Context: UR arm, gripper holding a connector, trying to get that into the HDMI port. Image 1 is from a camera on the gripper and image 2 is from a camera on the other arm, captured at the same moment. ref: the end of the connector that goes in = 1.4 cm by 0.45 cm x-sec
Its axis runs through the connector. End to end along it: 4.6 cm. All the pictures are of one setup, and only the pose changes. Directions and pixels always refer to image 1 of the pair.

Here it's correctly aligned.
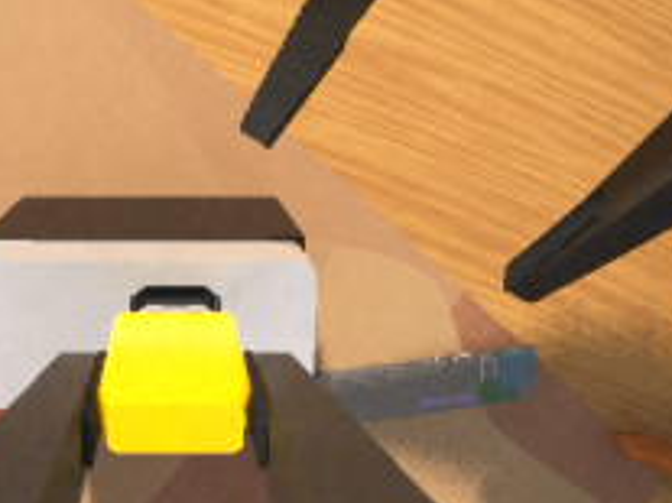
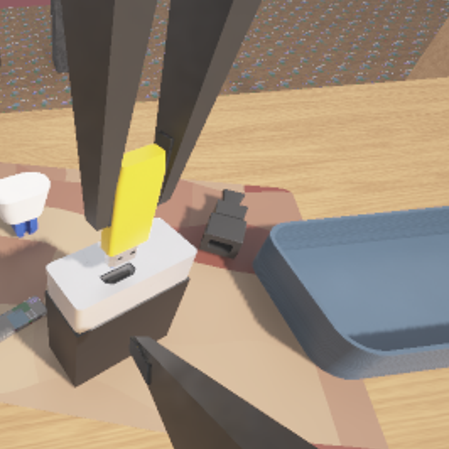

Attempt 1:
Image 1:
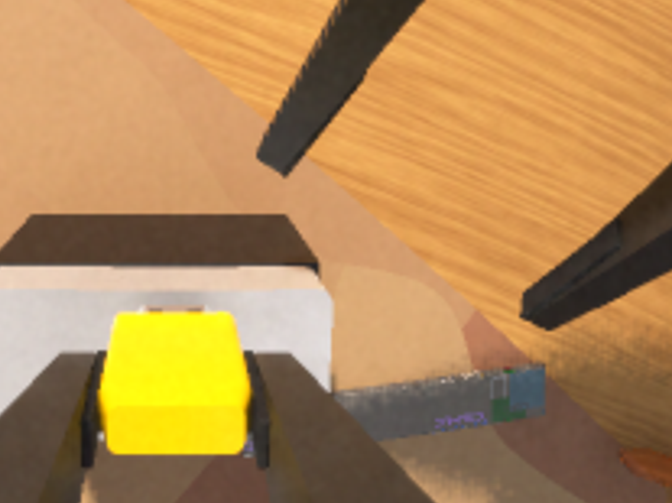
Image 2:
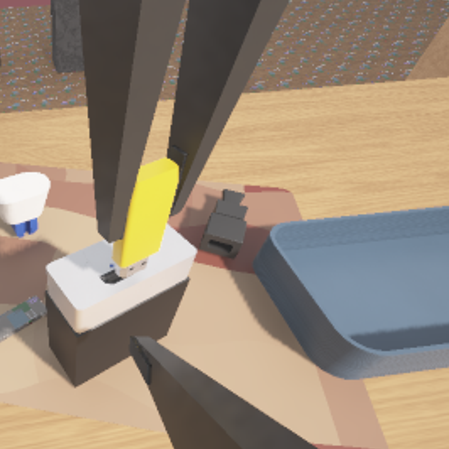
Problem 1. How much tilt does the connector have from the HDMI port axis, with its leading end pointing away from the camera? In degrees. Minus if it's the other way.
-0.6
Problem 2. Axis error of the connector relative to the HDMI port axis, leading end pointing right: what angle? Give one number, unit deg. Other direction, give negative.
-0.2
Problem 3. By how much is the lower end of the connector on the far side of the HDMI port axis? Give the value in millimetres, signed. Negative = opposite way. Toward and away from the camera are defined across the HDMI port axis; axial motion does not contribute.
-4.6

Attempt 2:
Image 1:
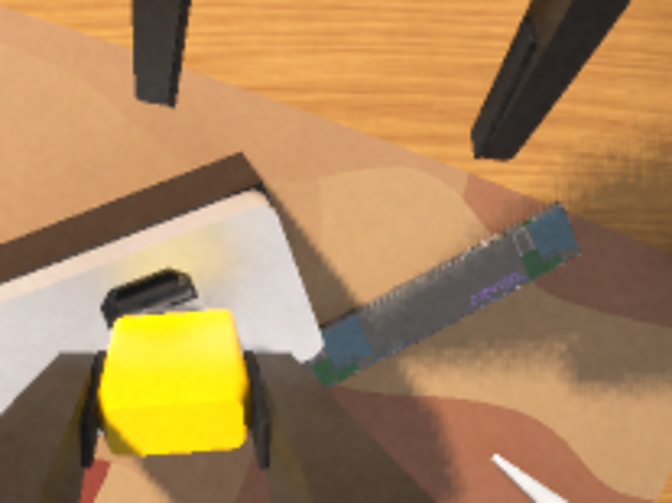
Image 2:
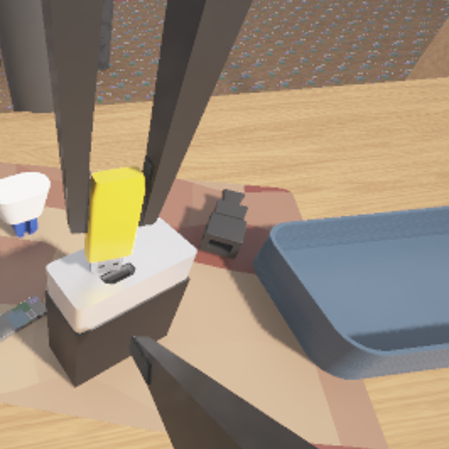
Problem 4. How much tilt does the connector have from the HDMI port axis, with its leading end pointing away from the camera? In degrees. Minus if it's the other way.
0.0
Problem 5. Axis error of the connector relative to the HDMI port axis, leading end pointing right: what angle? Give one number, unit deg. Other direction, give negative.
0.0
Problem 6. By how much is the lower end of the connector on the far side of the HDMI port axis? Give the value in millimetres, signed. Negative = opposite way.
3.3
